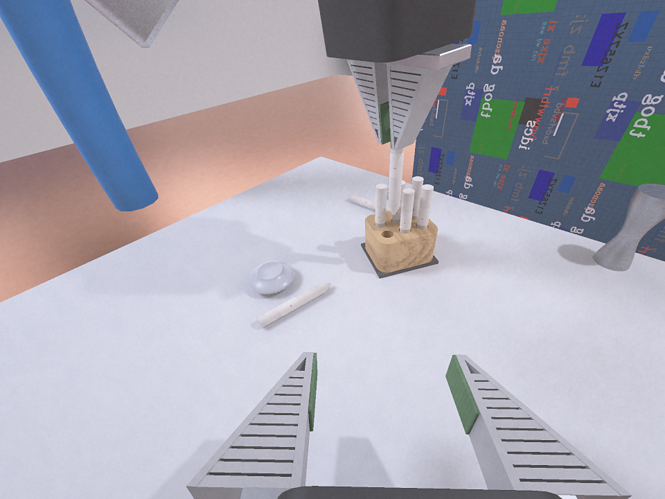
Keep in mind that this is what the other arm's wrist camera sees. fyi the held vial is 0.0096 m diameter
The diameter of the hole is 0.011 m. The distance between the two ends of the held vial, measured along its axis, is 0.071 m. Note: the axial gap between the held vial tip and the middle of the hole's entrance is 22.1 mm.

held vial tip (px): (393, 214)
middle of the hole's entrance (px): (387, 234)
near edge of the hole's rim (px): (387, 237)
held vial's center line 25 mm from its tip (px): (395, 187)
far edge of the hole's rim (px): (387, 230)
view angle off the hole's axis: 54°
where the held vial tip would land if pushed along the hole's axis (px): (392, 235)
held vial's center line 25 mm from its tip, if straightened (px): (395, 187)

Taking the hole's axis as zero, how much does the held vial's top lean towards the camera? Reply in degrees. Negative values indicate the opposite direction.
0
